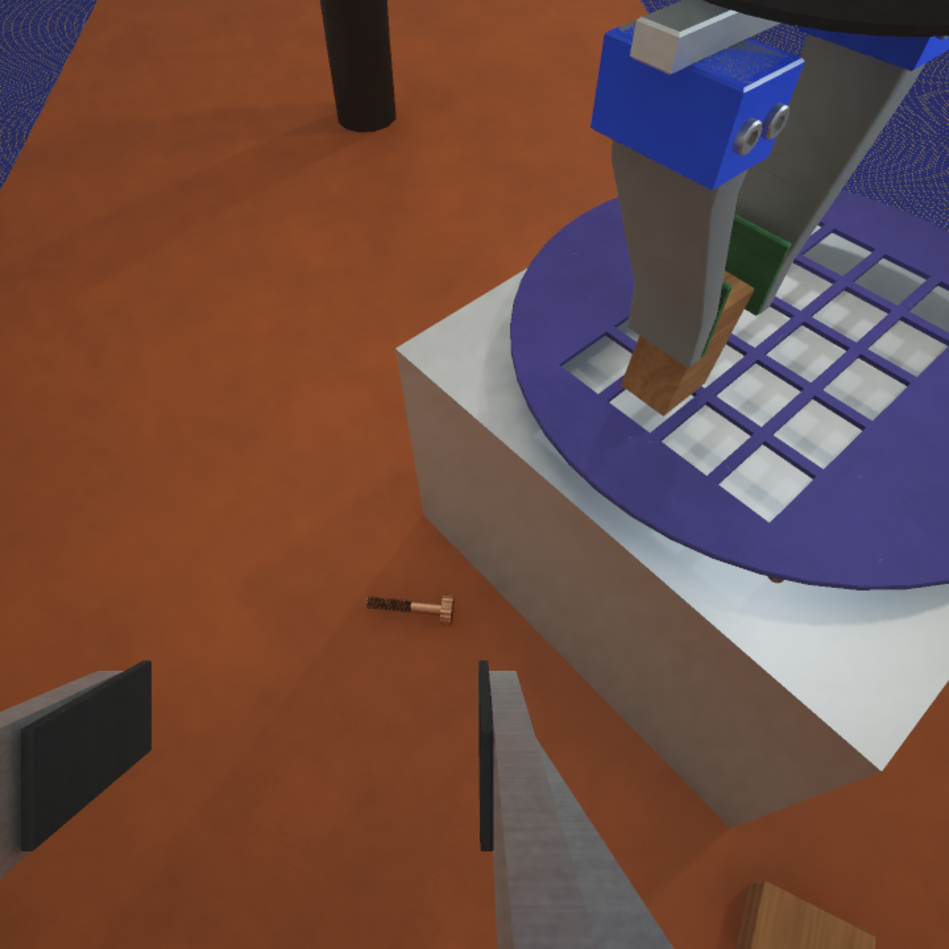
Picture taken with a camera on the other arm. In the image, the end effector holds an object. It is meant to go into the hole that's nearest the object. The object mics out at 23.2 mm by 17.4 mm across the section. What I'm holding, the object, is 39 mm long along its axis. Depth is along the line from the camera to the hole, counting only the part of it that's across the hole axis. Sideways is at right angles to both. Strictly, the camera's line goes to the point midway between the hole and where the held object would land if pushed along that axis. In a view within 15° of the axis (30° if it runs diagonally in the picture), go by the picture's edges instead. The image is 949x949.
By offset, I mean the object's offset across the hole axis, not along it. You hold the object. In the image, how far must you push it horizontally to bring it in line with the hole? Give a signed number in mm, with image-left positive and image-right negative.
+2 mm
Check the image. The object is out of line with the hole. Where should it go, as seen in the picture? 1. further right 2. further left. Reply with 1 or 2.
2
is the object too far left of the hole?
no
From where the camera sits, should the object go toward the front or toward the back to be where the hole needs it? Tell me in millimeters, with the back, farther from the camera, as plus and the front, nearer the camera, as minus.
-4 mm
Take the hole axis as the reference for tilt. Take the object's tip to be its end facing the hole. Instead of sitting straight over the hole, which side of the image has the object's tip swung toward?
Left
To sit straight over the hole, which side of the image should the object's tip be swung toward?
Right
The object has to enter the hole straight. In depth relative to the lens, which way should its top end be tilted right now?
Toward the lens
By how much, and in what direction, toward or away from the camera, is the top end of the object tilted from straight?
4.2° away from the camera
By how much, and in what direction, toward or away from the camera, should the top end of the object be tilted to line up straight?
4.2° toward the camera
